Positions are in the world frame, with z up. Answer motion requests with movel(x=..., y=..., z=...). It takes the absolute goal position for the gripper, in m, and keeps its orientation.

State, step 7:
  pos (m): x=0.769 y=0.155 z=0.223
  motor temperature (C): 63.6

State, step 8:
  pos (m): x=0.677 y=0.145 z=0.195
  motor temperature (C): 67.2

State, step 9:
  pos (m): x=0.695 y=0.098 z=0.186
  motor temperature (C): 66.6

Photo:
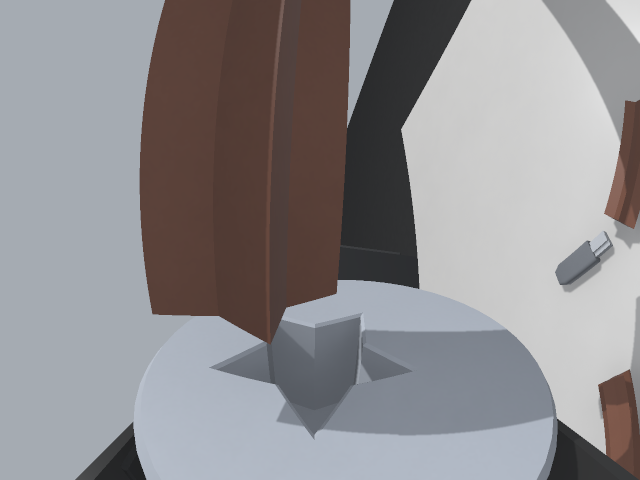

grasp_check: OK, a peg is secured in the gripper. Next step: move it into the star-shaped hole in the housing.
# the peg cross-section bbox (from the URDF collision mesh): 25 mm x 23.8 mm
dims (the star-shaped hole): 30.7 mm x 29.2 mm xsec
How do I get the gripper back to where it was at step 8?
movel(x=0.677, y=0.145, z=0.195)

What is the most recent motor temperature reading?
66.6 C
